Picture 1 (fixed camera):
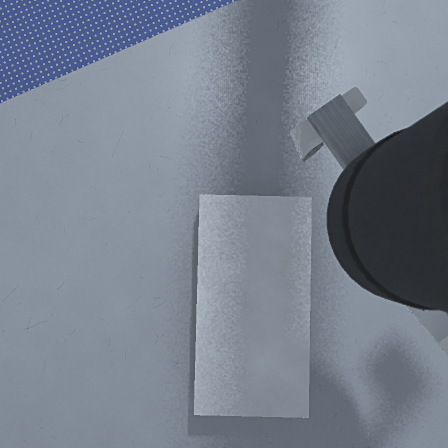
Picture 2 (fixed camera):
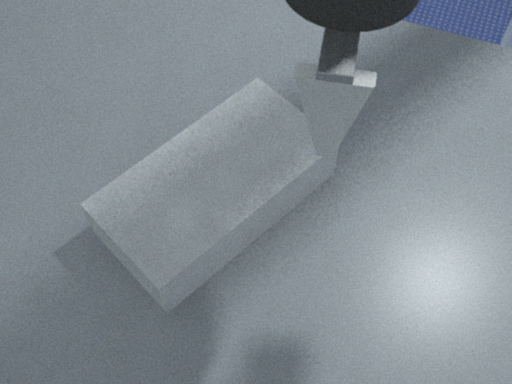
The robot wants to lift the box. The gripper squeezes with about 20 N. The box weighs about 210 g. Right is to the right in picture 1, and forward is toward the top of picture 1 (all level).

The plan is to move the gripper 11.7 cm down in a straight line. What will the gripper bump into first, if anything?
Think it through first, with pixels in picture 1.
Path of the gripper's tip: (358, 227) to (321, 233)
Height above the table: 15.1 cm to 3.4 cm
Nothing is in the way.
Answer: Nothing
